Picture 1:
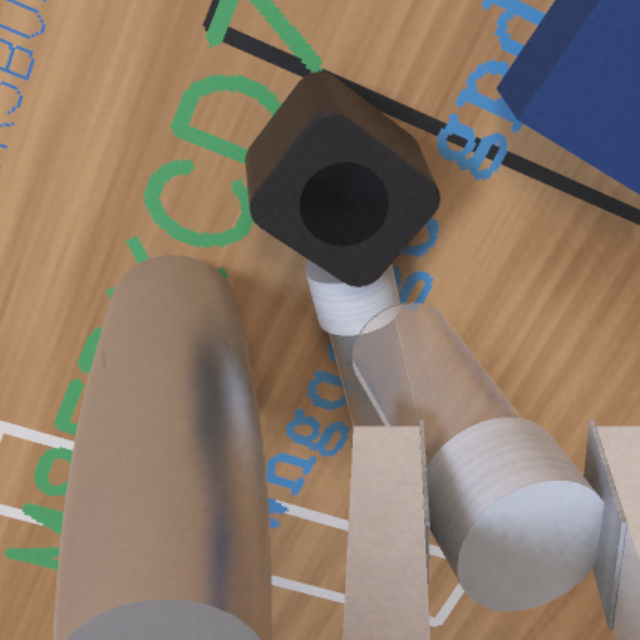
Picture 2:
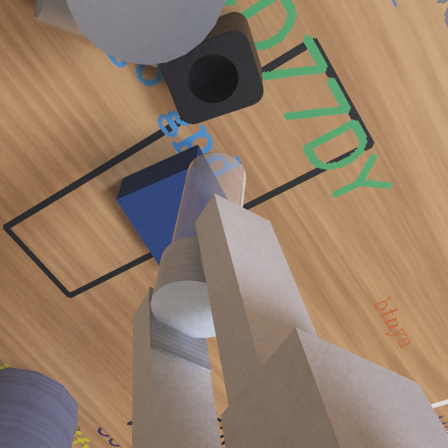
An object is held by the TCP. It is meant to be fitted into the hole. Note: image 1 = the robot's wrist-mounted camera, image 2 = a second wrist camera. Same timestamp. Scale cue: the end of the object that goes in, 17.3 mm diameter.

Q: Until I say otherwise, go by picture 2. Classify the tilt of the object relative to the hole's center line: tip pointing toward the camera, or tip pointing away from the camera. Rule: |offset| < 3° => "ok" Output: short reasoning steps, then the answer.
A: If it were straight, the object would be seen about 28° from end-on
It's seen about 38° from end-on
Its rear end leans 38 - 28 = 10° away from the camera, so its tip points toward the camera
Answer: Toward

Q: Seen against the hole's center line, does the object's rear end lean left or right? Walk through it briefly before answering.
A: Tip at (216, 173)
50 mm back along its center line: (195, 301)
If it were straight, that would be at (210, 277)
The difference has a component of 12.7 px left
At about 4.31 px/mm, that's 12.7 / 4.31 = 2.9 mm
Its rear end leans asin(2.9 / 50) = 3° that way, so its tip points right
Answer: Left

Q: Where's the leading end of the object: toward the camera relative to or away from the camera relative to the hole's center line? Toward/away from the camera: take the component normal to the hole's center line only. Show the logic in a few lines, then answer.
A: Picture 2: tip at (216, 173), hole at (212, 79)
Picture 1: tip at (401, 347), hole at (344, 205)
Let g be the gap along the axis, d the offset away from picture 2's camera, and s the offset to the right in picture 2
s ≈ 3.8 mm
In picture 2 it looks 26.9 mm out along the axis: 0.34 g + 0.94 d - 0.02 s = 26.9
In picture 1 it looks 24.4 mm out along the axis: 0.42 g - 0.24 d - 0.88 s = 24.4
Solving: g = 68.3 mm, d = 4.0 mm
Answer: Away

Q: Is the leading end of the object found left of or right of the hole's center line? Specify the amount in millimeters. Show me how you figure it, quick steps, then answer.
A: Tip at (216, 173), hole at (212, 79)
Gap along the axis ≈ 68.5 mm
Pushed straight in, it lands at (221, 90)
Its miss has a component of 9.9 px right
Scale that way ≈ 2.59 px/mm
Offset = 9.9 / 2.59 = 3.8 mm
Answer: Right, 3.8 mm
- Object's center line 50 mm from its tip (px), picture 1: (525, 534)
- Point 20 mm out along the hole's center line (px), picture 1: (355, 246)
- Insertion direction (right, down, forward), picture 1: [-0.14, -0.57, 0.81]
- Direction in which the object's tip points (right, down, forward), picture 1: [-0.31, -0.53, 0.79]
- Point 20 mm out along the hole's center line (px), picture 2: (210, 98)
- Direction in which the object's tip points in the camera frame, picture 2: [0.20, -0.69, 0.70]
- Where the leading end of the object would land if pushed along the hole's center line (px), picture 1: (353, 181)
